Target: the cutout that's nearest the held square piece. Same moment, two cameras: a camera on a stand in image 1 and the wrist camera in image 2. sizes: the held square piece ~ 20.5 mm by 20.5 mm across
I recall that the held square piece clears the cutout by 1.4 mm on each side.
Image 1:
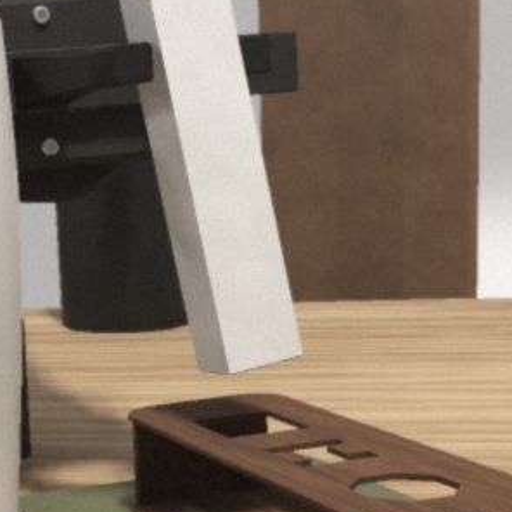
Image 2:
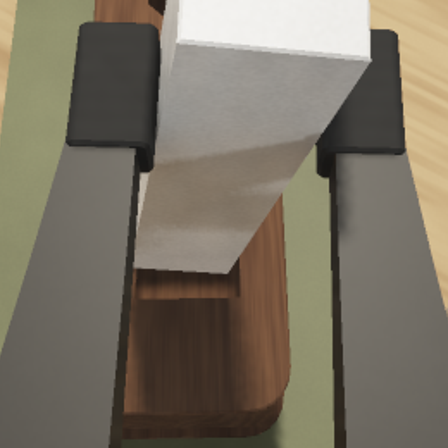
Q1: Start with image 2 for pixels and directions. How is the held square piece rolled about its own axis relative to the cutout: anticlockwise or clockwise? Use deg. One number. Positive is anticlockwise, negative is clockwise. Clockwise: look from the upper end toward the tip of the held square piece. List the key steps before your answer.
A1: Across its tip, its midline runs from (133, 219) to (228, 226)
Matched to the cutout, that would run from (133, 221) to (229, 224)
So it's rolled about 2° clockwise
Final answer: -2
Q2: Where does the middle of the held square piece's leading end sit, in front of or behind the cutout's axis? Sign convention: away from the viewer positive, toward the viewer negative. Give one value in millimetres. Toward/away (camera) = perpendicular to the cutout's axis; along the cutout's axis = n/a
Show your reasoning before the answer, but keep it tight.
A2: Image 2: tip at (181, 223), cutout at (188, 248)
Image 1: tip at (250, 364), cutout at (248, 424)
Let g be the gap along the axis, d the offset away from image 2's camera, and s the offset to the right in image 2
s ≈ -0.9 mm
In image 2 it looks 5.4 mm out along the axis: 0.35 g + 0.94 d + 0.01 s = 5.4
In image 1 it looks 15.7 mm out along the axis: 0.97 g - 0.19 d - 0.12 s = 15.7
Solving: g = 16.0 mm, d = -0.2 mm
Final answer: -0.2
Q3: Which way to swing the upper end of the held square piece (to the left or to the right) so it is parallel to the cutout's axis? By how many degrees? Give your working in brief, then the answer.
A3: Tip at (181, 223)
50 mm back along its center line: (210, 145)
If it were straight, that would be at (169, 110)
The difference has a component of 36.6 px to the right
At about 6.03 px/mm, that's 36.6 / 6.03 = 6.1 mm
Its upper end leans asin(6.1 / 50) = 7° that way, so its tip points to the left
Final answer: Left, 7°
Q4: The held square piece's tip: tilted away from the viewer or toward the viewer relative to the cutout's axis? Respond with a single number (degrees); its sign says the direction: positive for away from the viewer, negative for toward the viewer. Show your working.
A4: Tip at (181, 223)
50 mm back along its center line: (210, 145)
If it were straight, that would be at (169, 110)
The difference has a component of 36.9 px toward the viewer
At about 5.34 px/mm, that's 36.9 / 5.34 = 6.9 mm
Its upper end leans asin(6.9 / 50) = 8° that way, so its tip points away from the viewer
Final answer: +8
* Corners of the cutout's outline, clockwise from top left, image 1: (189, 421), (267, 410), (311, 427), (228, 438)
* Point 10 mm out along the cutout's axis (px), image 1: (248, 386)
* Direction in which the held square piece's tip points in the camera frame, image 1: [0.23, 0.96, 0.12]
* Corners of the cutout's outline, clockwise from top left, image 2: (138, 201), (238, 199), (240, 297), (135, 299)
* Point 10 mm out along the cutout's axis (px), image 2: (186, 231)
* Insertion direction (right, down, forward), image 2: [-0.01, 0.52, 0.85]
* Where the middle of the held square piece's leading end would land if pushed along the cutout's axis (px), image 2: (184, 249)
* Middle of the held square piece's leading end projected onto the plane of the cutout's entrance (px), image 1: (251, 423)
